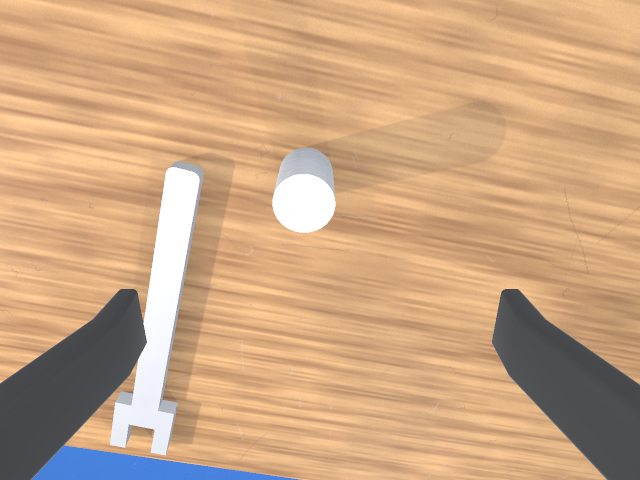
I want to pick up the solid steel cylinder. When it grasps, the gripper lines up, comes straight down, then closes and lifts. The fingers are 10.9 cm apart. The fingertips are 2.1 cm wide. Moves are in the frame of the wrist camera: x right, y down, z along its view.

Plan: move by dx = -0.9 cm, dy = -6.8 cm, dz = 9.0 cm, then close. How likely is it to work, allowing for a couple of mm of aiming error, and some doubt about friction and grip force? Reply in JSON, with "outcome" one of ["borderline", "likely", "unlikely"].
{"outcome": "borderline"}
